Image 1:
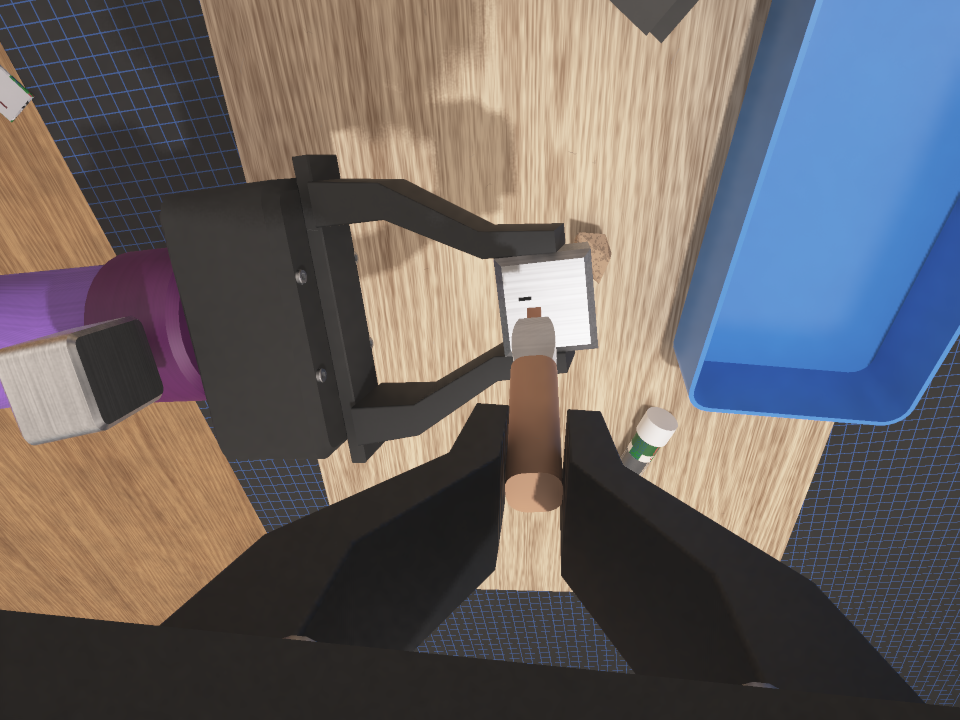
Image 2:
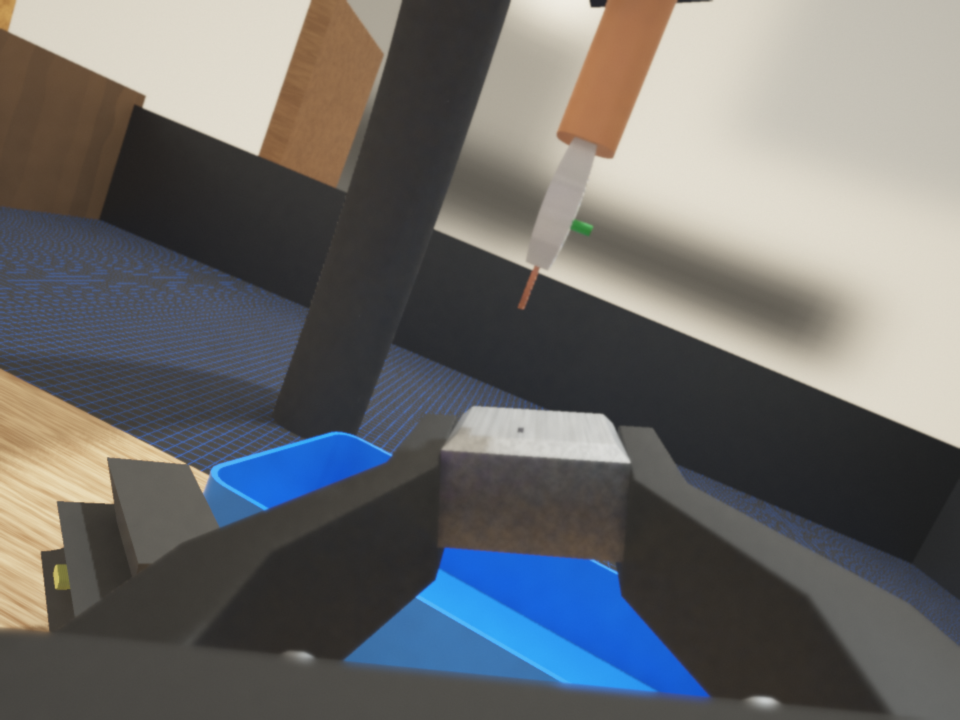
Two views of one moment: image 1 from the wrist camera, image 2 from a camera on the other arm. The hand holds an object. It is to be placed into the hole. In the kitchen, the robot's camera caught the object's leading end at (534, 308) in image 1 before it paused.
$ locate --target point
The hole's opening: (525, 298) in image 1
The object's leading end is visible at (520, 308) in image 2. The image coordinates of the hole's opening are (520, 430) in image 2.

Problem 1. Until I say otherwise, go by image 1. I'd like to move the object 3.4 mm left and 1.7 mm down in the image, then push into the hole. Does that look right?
No. Swing the object's rear end 19 deg up in the image, pivoting on its leading end. Then make that move, and push it straight in.
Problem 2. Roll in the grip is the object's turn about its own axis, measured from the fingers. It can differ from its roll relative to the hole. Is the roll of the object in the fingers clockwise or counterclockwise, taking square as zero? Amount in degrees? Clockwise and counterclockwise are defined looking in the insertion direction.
counterclockwise, 7 deg
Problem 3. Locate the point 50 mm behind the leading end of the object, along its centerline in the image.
(534, 426)
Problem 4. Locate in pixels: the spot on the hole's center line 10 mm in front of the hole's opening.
(523, 305)
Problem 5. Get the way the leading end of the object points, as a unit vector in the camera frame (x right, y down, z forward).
[0.06, -0.58, 0.81]
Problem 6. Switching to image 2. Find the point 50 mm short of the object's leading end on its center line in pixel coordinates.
(628, 35)
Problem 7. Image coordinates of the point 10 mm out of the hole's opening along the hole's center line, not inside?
(523, 375)
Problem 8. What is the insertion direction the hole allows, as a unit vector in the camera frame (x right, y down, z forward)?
[-0.04, 0.99, 0.13]
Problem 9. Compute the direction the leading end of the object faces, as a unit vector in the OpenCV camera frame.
[-0.36, 0.92, 0.16]
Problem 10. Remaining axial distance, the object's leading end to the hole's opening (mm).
22.0 mm
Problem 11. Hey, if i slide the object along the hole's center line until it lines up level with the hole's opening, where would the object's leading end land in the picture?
(514, 425)
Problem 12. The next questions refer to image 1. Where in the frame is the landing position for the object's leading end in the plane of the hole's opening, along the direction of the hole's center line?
(536, 293)
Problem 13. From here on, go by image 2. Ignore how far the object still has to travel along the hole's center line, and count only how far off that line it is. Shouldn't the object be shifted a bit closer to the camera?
Yes
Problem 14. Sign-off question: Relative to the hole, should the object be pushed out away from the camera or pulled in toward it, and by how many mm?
In toward the camera, 3.6 mm
